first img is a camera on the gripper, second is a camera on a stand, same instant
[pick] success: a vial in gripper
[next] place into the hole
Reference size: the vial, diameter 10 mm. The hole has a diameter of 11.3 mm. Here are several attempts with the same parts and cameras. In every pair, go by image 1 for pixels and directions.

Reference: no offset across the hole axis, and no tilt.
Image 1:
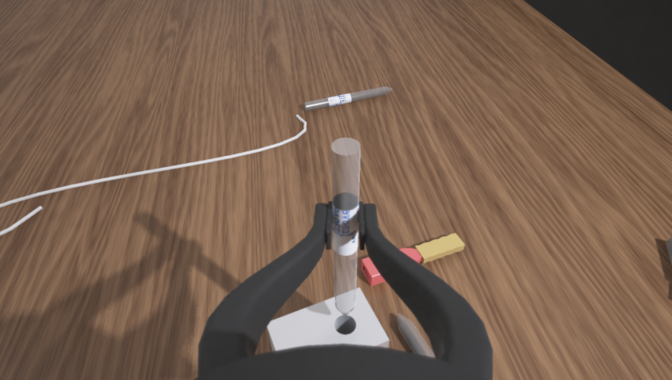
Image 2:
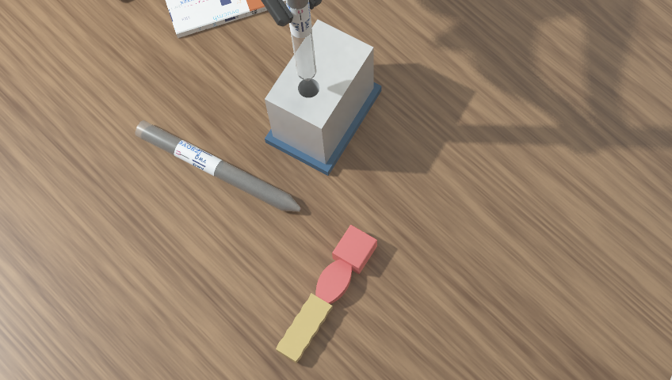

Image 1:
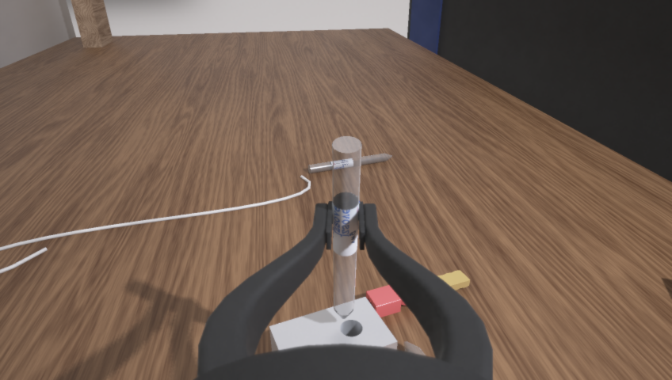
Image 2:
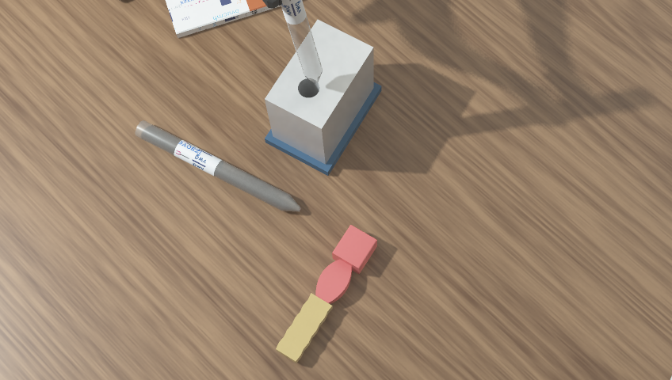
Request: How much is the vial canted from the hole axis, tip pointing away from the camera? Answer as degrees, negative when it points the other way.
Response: 13

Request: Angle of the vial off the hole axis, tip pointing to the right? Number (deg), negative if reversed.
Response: -1
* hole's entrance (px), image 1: (351, 328)
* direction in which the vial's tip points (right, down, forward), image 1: [0.00, 0.75, 0.66]

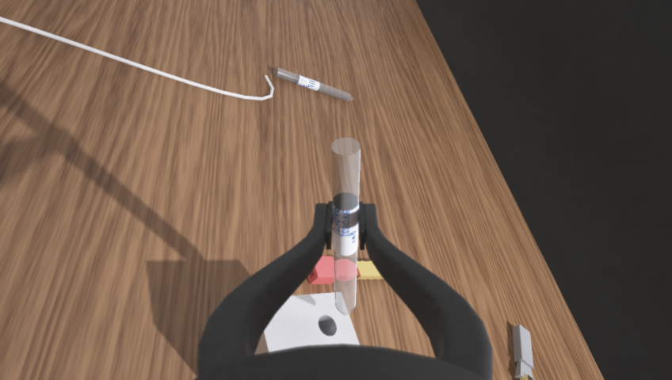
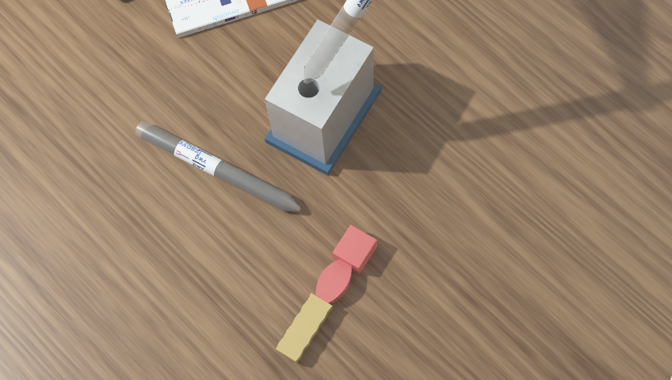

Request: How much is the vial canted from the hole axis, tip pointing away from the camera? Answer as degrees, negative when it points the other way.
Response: 25

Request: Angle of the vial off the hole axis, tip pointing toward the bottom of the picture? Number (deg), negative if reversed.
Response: 25
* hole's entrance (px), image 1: (327, 325)
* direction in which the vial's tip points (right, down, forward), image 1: [0.01, 0.74, 0.68]
